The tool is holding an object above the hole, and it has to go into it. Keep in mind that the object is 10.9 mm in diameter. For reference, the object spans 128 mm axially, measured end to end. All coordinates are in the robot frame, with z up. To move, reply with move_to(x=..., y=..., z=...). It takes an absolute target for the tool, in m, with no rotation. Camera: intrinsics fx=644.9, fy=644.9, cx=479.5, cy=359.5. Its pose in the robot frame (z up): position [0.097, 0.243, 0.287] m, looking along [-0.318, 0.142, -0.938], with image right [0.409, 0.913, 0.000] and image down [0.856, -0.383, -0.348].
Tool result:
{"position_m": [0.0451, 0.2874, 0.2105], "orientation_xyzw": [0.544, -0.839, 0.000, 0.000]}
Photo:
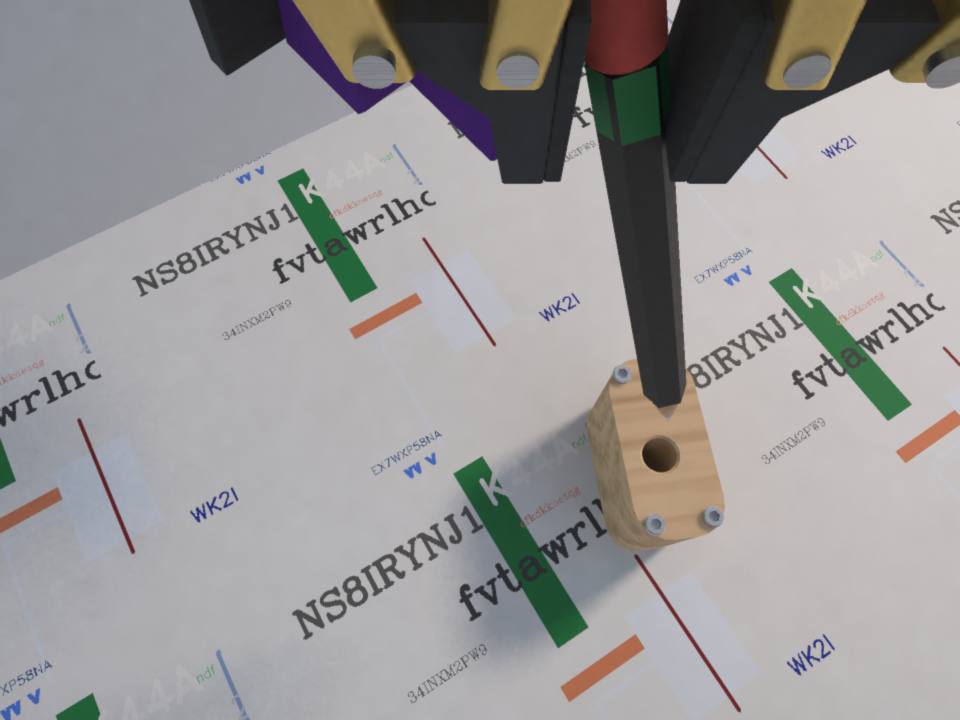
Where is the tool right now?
[0.0451, 0.2874, 0.2105]
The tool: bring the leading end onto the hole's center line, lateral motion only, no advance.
move_to(x=0.0496, y=0.2946, z=0.2105)
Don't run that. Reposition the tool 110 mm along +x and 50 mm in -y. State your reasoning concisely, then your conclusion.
Now at [0.0451, 0.2874, 0.2105]
Move by [0.1100, -0.0500, 0.0000]
x: 0.0451 + 0.1100 = 0.1551
y: 0.2874 - 0.0500 = 0.2374
z: 0.2105 + 0.0000 = 0.2105
=> move_to(x=0.1551, y=0.2374, z=0.2105)
